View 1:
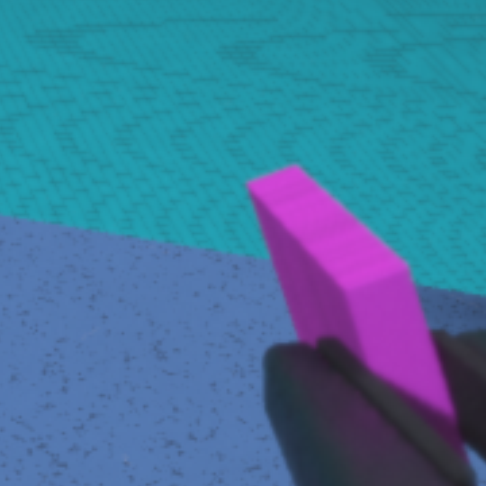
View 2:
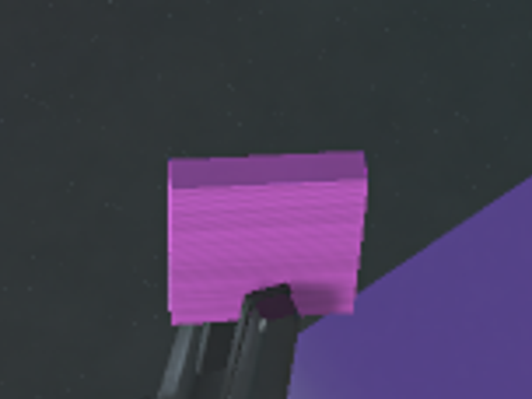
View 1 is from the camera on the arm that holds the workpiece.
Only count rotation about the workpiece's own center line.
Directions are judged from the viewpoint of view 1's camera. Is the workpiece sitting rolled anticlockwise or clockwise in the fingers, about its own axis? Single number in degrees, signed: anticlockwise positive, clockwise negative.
17

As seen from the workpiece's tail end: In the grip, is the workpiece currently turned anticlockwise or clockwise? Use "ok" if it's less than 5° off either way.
Anticlockwise
